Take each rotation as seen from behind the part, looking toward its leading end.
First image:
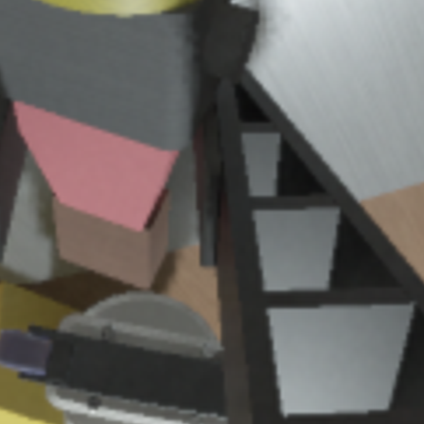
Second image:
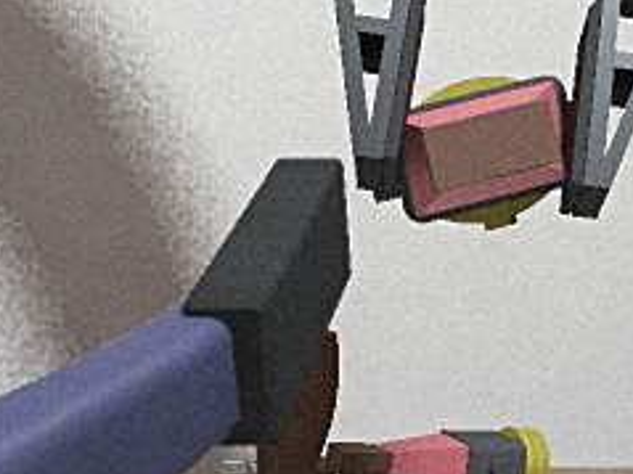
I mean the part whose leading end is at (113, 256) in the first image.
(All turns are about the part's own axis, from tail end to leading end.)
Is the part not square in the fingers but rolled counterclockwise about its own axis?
no
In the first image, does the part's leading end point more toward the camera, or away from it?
away
